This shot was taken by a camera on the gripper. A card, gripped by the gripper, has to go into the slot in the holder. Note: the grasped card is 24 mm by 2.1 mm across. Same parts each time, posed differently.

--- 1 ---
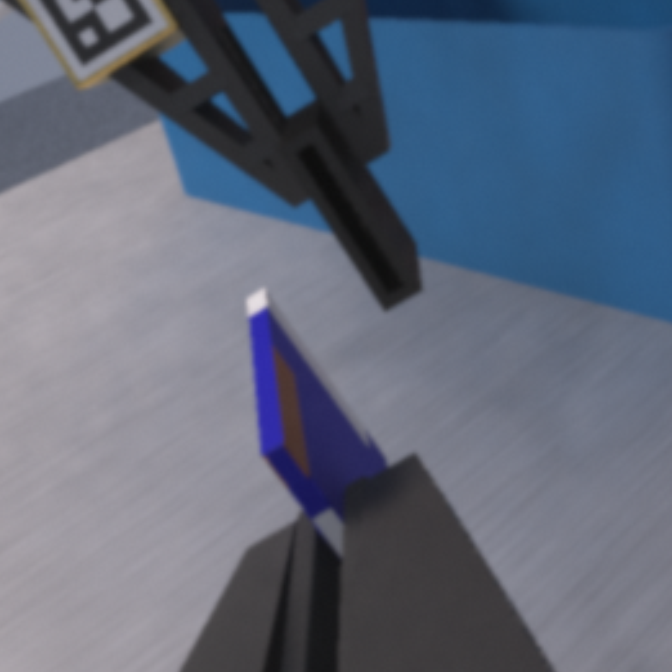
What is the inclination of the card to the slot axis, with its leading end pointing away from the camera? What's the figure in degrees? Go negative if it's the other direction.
-1.8
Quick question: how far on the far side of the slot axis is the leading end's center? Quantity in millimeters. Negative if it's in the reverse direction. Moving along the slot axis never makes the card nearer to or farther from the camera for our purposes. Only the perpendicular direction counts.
4.5
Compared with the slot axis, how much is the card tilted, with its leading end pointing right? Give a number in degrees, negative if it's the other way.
-7.3
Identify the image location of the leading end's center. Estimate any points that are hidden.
(318, 379)

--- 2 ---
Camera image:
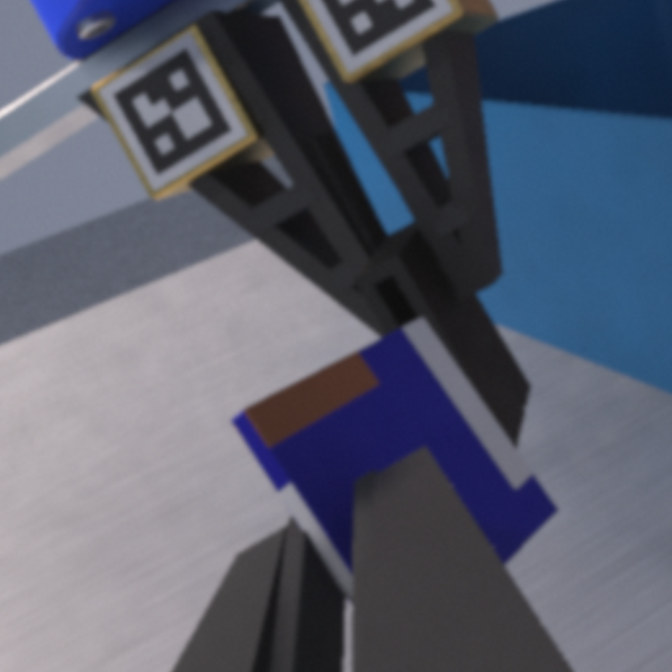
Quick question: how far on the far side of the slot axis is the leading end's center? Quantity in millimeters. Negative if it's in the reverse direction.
-5.1
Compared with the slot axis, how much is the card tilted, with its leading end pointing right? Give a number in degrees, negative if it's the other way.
17.7
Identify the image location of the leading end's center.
(483, 416)

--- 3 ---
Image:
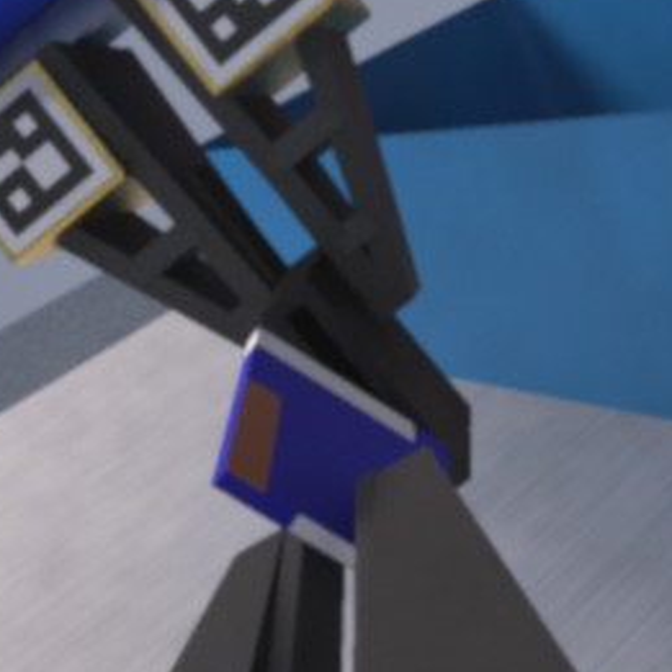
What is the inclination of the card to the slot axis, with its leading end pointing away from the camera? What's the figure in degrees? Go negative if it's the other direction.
-2.5
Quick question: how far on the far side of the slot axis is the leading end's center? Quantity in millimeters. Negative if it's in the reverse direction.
-0.4
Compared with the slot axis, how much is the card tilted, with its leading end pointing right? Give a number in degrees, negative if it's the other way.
-5.6
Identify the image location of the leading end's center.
(348, 393)

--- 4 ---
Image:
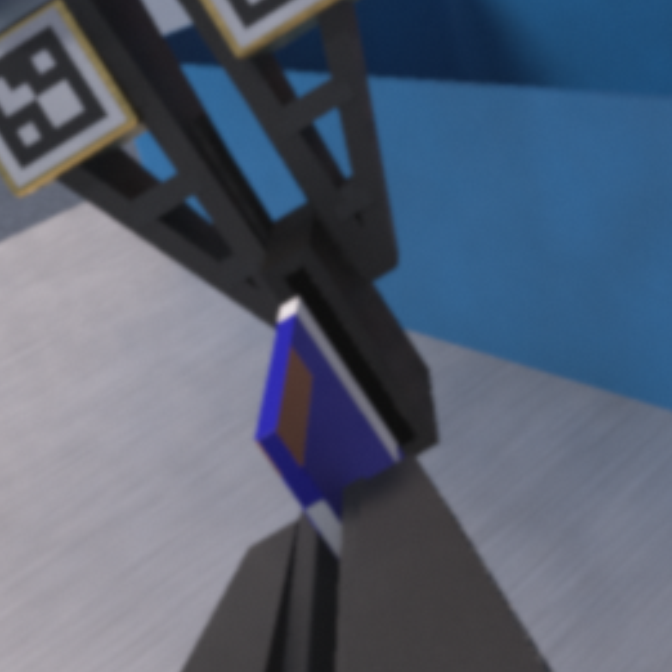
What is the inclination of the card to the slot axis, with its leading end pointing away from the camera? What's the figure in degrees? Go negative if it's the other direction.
0.0
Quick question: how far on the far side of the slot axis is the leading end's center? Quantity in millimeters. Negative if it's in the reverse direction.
0.0
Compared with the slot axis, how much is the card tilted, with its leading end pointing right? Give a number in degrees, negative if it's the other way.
0.0
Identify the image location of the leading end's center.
(350, 392)

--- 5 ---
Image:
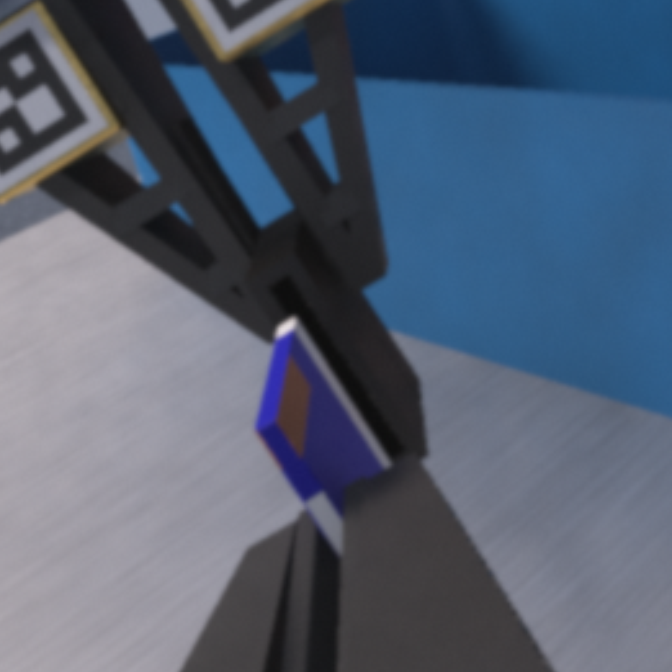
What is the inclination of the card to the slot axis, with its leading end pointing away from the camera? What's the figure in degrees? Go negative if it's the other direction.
5.2
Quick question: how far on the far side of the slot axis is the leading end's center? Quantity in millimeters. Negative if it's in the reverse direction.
2.4
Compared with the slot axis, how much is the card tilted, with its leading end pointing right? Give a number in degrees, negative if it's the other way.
-0.3
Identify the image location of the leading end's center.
(347, 414)

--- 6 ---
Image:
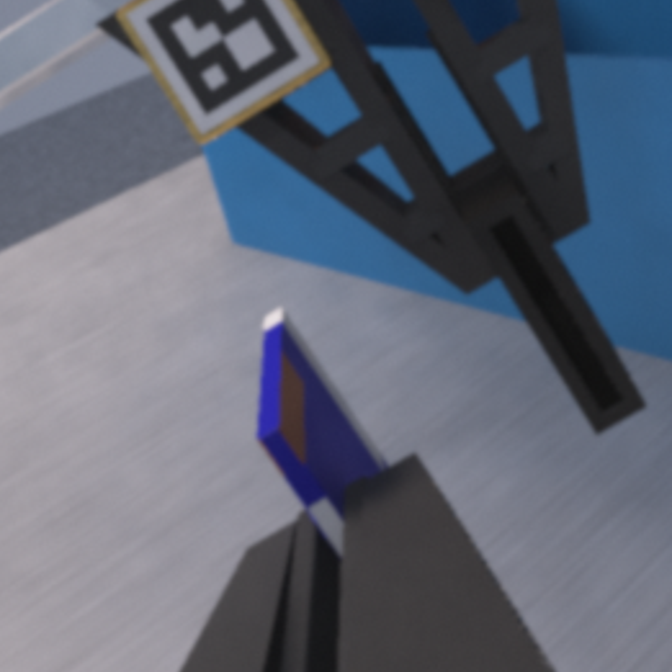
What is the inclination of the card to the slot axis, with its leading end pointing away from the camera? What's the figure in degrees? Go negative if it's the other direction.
1.5
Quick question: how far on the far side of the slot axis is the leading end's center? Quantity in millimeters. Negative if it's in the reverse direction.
4.3
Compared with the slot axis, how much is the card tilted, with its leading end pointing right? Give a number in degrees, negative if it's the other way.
-3.7
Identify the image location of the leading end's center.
(334, 402)

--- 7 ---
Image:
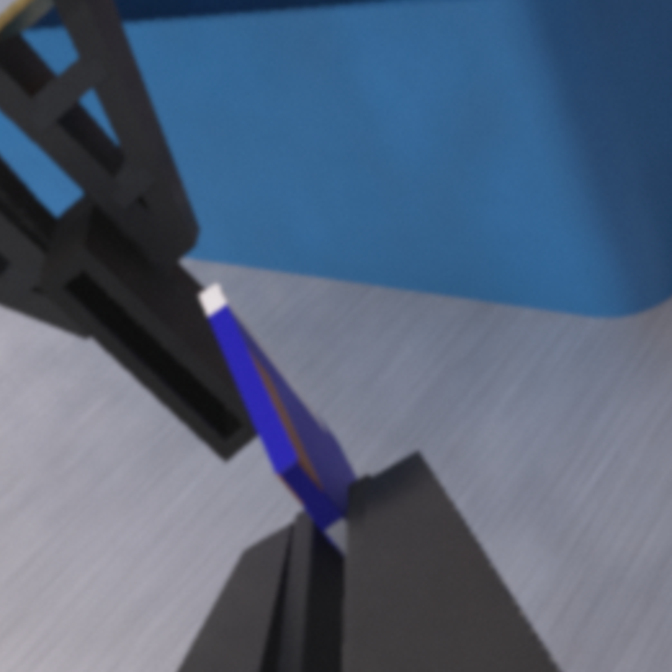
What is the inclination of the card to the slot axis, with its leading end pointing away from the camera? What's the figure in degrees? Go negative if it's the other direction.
-4.5
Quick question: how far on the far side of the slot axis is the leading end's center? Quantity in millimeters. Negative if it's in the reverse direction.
0.8
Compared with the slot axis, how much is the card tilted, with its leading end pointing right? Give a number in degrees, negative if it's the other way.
-9.4
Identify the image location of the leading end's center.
(270, 369)

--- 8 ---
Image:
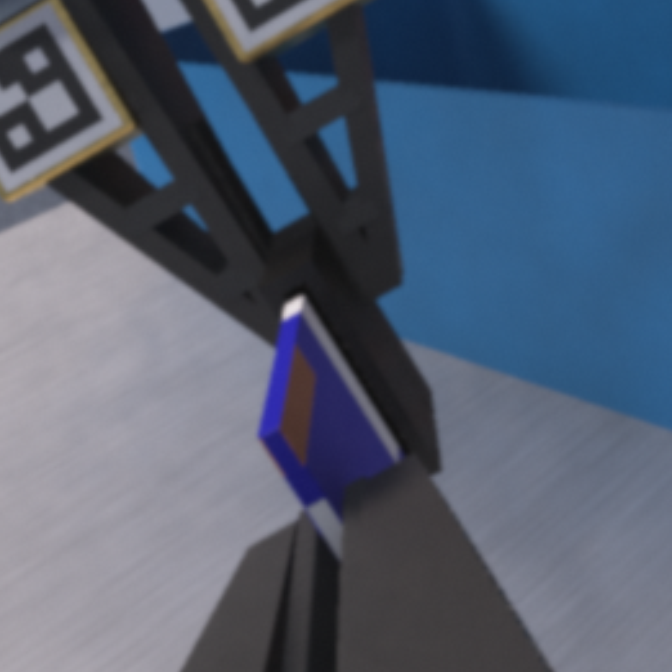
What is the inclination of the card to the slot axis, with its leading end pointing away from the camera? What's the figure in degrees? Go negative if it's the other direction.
0.0
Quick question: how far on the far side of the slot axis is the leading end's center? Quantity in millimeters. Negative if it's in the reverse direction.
0.1
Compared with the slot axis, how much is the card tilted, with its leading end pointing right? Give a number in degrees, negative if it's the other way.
0.4
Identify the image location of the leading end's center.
(352, 392)
